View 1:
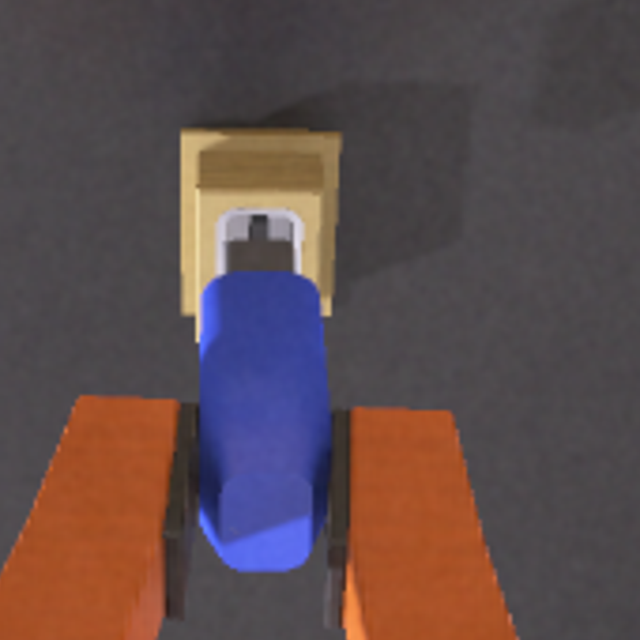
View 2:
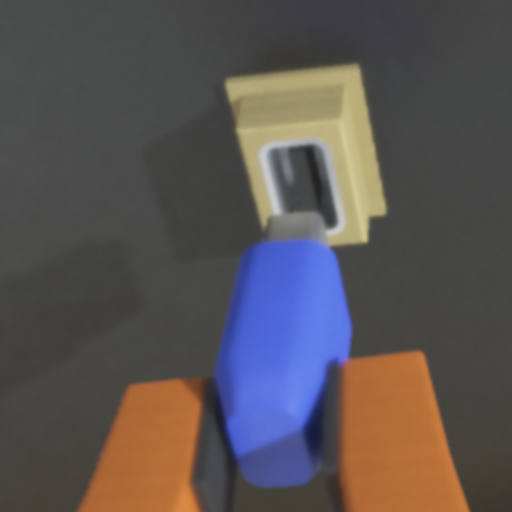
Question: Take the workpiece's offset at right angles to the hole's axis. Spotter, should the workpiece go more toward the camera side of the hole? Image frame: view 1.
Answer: No

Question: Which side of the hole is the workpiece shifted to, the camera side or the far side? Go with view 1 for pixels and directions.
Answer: The camera side, 4 mm.

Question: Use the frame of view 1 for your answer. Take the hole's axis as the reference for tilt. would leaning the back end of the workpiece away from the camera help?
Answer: no

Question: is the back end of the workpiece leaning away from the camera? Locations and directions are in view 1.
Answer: yes

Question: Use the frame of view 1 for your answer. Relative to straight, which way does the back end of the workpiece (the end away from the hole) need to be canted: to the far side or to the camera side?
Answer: Camera side
